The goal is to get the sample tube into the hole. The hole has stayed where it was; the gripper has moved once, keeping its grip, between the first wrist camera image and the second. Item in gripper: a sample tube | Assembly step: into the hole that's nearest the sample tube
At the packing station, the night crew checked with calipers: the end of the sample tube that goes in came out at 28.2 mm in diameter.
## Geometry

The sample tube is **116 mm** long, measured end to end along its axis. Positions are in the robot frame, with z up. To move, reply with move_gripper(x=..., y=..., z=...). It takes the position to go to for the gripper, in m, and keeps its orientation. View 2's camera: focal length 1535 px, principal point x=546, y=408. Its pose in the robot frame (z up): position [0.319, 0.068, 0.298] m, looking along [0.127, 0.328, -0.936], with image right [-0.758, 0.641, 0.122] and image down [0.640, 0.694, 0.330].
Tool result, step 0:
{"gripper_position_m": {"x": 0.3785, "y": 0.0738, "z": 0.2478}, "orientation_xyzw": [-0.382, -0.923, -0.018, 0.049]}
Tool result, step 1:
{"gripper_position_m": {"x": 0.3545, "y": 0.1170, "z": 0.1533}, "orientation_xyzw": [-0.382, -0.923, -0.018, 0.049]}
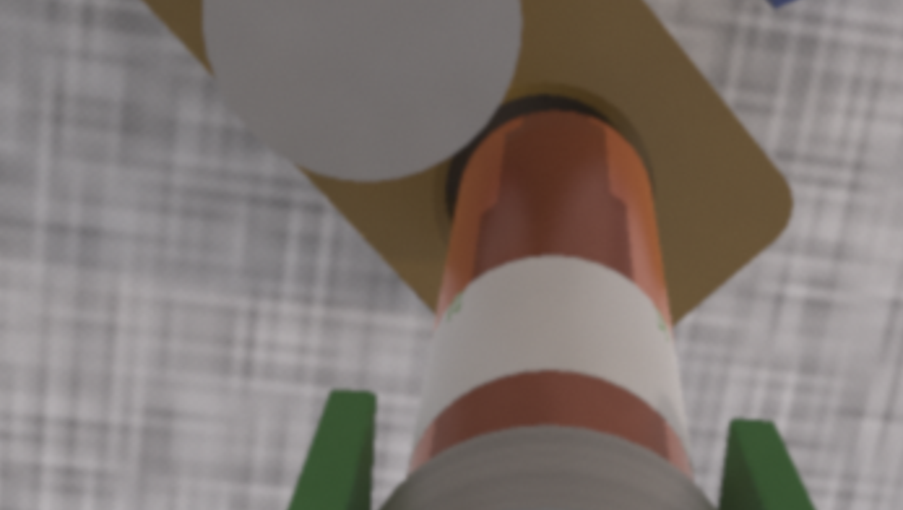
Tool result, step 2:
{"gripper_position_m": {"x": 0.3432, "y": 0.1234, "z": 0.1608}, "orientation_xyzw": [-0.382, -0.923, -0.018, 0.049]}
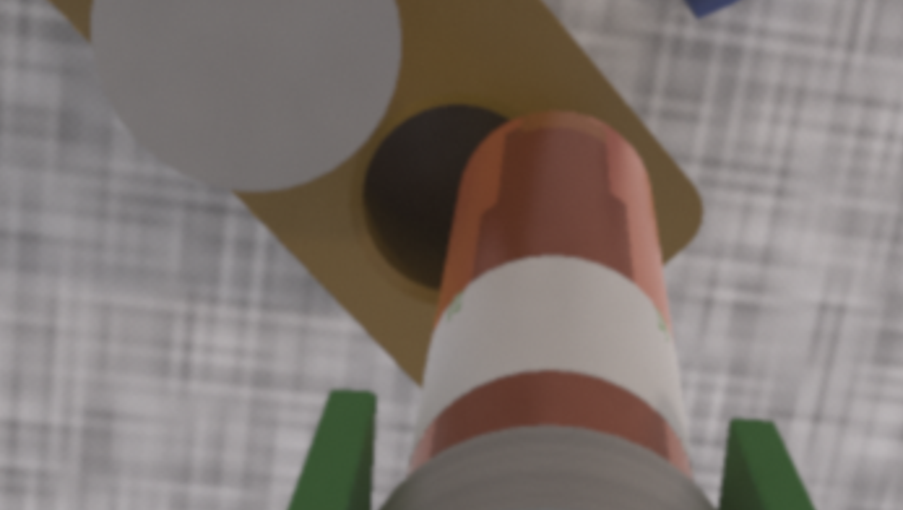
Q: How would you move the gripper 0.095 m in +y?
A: move_gripper(x=0.3432, y=0.2184, z=0.1608)
